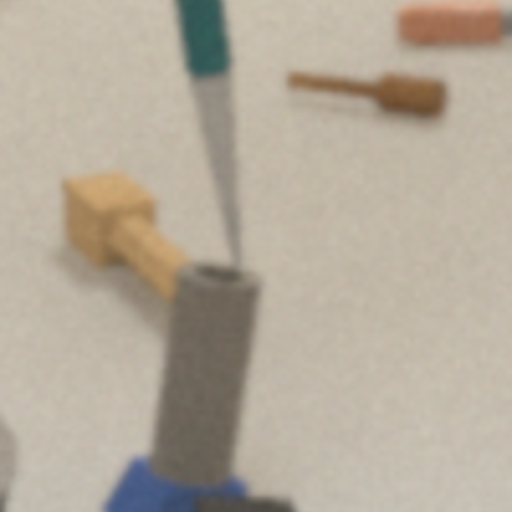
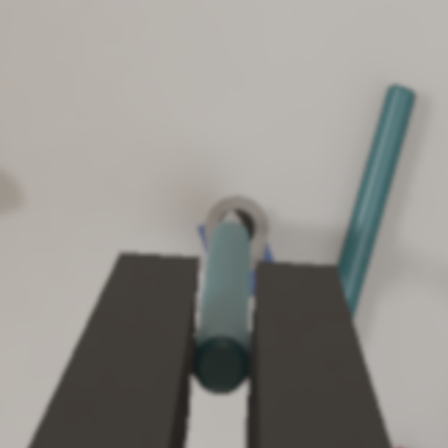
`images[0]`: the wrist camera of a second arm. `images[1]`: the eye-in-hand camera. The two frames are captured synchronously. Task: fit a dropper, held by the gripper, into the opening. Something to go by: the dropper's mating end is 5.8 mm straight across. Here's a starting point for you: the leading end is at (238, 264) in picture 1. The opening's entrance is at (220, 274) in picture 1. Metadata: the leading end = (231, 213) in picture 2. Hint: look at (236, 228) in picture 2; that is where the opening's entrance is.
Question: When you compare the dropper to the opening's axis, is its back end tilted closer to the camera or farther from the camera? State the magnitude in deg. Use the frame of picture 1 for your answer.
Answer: 2 degrees closer

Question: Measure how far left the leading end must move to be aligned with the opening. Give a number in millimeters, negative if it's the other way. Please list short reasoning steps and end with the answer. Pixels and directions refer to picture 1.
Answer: Leading end at (238, 264), opening at (220, 274)
Gap along the axis ≈ 1.4 mm
Pushed straight in, it lands at (236, 273)
Its miss has a component of 16.2 px right
Scale that way ≈ 7.43 px/mm
Offset = 16.2 / 7.43 = 2.2 mm
So: 2.2

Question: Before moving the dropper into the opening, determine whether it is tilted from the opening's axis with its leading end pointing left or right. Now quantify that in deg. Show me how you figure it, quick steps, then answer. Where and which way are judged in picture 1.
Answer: Leading end at (238, 264)
30 mm back along its center line: (205, 46)
If it were straight, that would be at (270, 45)
The difference has a component of 64.1 px left
At about 7.6 px/mm, that's 64.1 / 7.6 = 8.4 mm
Its back end leans asin(8.4 / 30) = 16° that way, so its leading end points right
So: 16 degrees right
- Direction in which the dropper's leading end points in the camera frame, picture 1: [0.15, 0.98, 0.16]
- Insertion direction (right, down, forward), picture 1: [-0.14, 0.98, 0.14]
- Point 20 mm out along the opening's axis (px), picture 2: (237, 213)
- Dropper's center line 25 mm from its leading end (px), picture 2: (229, 238)
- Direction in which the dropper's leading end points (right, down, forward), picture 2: [-0.02, 0.06, 1.00]
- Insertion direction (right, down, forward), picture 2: [-0.03, 0.34, 0.94]
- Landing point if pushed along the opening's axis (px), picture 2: (231, 214)

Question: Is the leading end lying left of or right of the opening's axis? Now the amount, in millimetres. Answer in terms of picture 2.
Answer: 1.0 mm left

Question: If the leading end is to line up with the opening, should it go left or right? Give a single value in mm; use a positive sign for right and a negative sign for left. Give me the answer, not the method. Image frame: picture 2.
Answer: 1.0
